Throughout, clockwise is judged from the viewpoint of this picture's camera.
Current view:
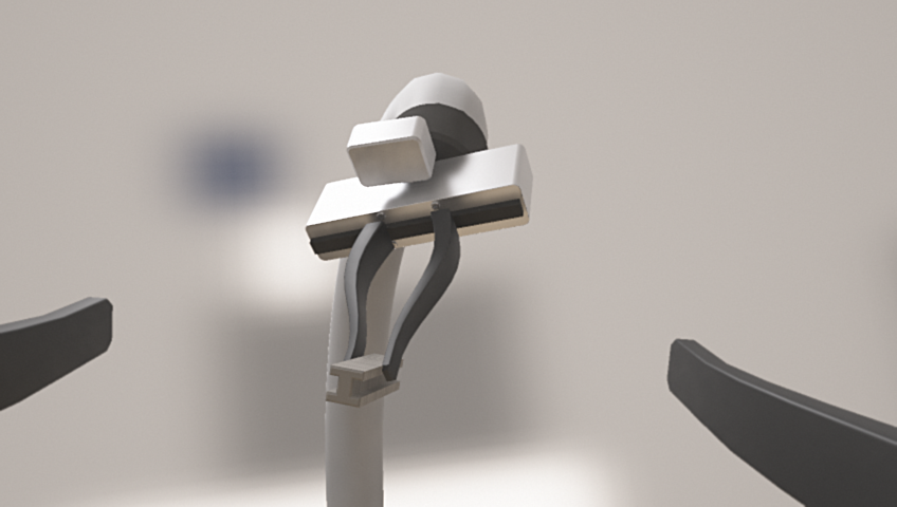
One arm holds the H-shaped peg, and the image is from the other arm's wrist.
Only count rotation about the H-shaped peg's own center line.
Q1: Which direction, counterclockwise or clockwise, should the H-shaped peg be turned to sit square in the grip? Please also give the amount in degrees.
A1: Counterclockwise, 17 degrees
